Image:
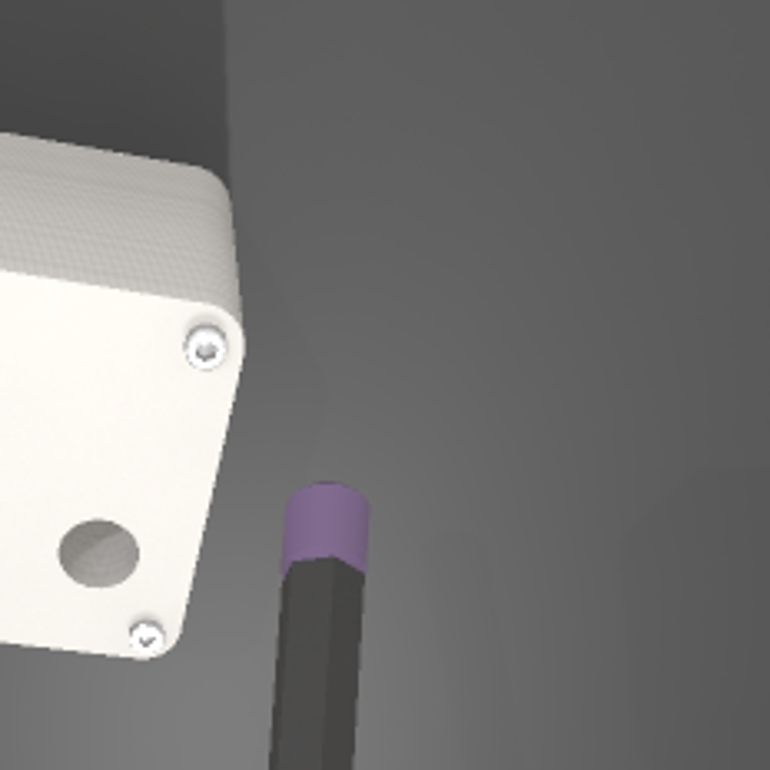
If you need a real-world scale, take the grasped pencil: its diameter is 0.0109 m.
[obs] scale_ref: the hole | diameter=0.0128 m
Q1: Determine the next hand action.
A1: Tilt the grasped pencil's rear end 8° right and 20° toward the camera, pivoting on its leading end. Shift the grasped pencil 32.7 mm left and 28.8 mm away from the camera. Then guide it straight in.

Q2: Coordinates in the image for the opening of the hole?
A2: [98, 554]

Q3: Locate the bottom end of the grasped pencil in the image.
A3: [327, 502]

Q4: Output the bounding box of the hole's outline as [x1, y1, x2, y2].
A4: [58, 519, 139, 588]

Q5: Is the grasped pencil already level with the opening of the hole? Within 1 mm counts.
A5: No

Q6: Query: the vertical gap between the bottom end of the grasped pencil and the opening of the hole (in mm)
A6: 30.9 mm

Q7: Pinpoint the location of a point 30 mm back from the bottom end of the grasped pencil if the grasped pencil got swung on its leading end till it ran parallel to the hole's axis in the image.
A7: [350, 664]
